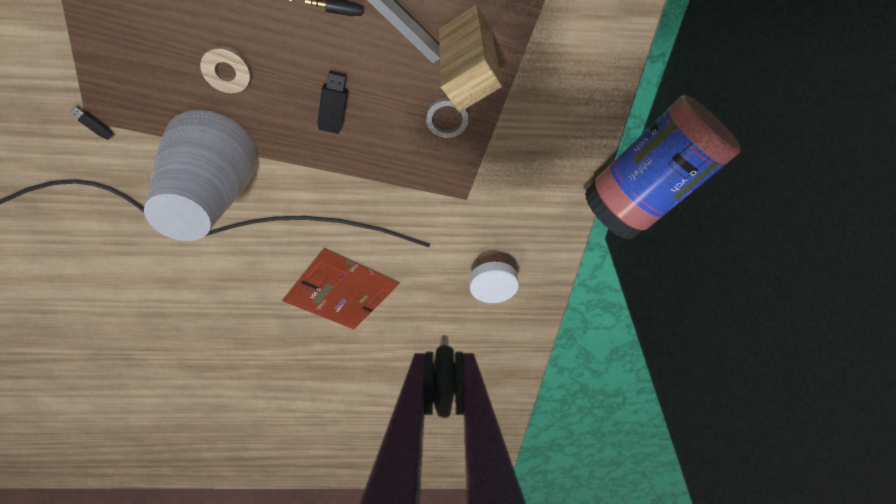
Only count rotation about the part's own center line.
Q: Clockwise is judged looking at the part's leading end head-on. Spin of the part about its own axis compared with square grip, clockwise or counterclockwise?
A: counterclockwise
